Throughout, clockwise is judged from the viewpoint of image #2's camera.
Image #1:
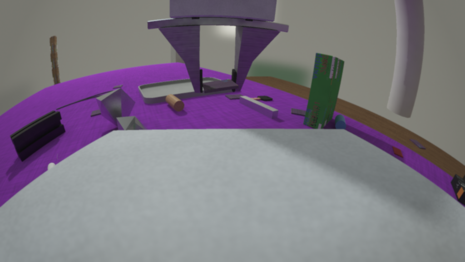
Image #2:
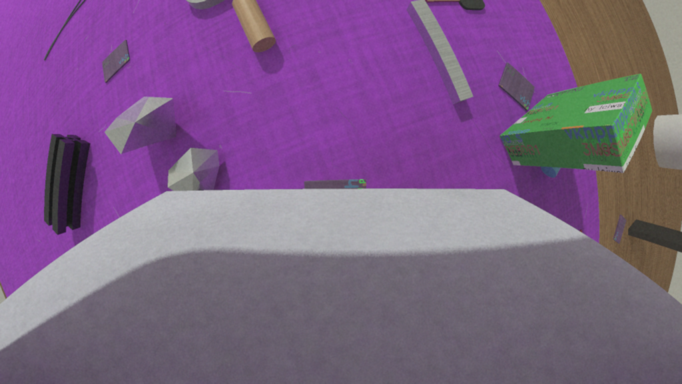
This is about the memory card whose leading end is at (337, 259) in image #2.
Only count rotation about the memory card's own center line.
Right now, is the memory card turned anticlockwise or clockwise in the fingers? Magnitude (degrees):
7 degrees clockwise
